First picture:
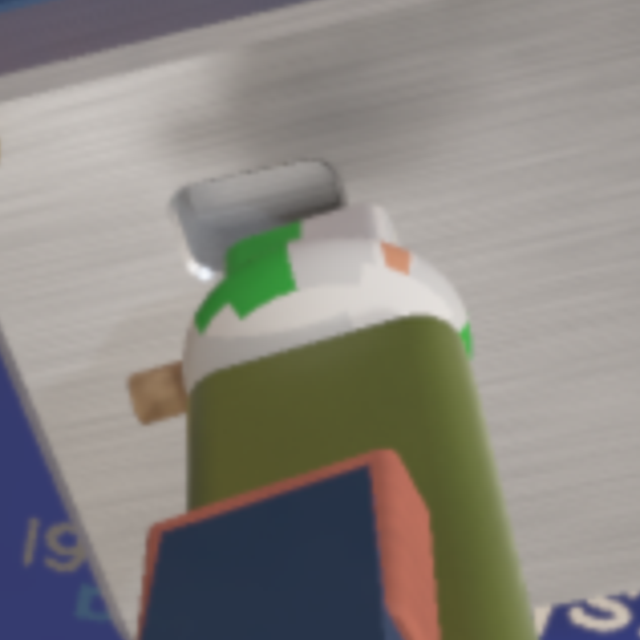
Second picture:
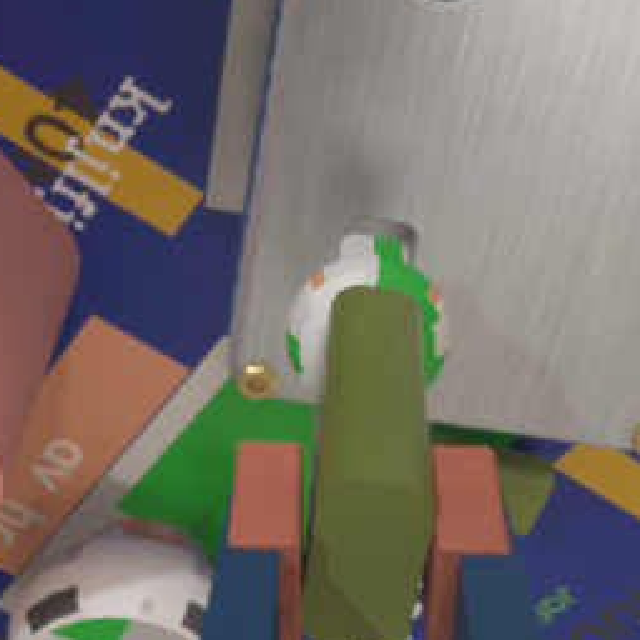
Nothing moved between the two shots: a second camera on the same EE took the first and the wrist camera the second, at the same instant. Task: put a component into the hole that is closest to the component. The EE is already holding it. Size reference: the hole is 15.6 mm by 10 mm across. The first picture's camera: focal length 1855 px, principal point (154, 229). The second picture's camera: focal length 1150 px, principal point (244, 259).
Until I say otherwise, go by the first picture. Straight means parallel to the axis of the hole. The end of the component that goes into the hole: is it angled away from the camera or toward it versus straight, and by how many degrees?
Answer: Away from the camera, 3°
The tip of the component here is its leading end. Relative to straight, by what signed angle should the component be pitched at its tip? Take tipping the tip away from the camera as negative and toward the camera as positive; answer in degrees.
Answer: +3°
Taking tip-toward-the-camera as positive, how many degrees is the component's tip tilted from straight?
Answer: -3 degrees
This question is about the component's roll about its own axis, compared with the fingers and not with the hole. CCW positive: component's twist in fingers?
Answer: -7°
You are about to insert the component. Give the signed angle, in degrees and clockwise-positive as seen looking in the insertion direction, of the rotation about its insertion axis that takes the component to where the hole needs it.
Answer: +3°
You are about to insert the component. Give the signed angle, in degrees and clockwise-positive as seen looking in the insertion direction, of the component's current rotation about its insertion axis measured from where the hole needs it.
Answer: -3°
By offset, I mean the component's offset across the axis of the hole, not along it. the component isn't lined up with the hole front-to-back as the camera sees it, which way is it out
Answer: forward, toward the camera
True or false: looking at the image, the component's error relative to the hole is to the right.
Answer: True
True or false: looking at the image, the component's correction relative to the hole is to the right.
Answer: False
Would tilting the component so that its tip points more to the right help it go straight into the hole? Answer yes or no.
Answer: yes
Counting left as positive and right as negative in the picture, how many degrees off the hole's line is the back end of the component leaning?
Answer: -3°
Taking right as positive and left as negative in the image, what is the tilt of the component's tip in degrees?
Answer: -3°
